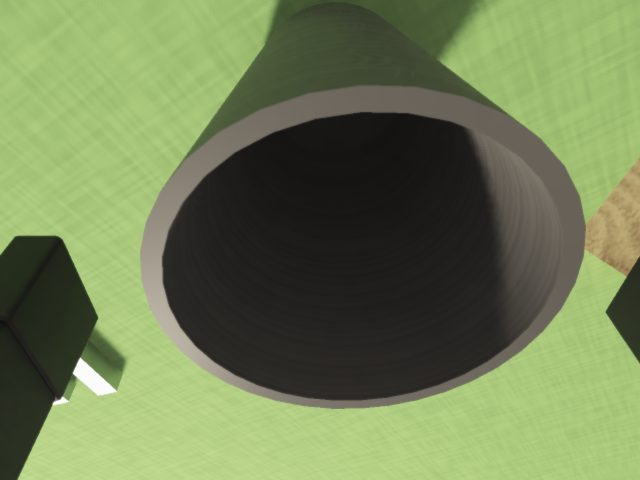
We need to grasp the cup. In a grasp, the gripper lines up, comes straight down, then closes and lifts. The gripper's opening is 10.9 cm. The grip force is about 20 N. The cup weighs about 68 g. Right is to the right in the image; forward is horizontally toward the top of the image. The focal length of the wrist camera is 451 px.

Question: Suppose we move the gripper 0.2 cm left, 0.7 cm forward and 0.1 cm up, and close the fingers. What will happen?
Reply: It's held firmly, and lifts cleanly.

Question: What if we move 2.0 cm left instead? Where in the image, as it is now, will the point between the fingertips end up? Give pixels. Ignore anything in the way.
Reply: (258, 279)

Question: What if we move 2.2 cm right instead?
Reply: (469, 275)

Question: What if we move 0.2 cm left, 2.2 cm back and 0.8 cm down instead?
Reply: (340, 317)

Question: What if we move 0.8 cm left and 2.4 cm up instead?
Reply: (325, 384)

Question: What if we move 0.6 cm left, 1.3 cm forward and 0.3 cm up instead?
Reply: (331, 234)

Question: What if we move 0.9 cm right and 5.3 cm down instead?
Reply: (372, 149)

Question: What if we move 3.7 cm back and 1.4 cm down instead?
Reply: (346, 339)
